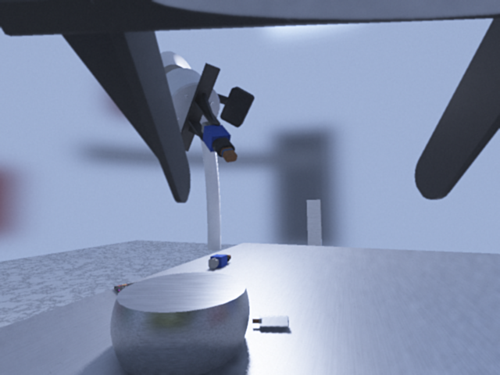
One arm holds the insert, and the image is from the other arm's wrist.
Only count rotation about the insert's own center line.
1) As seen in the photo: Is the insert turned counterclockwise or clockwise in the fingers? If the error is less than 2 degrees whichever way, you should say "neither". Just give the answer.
Counterclockwise
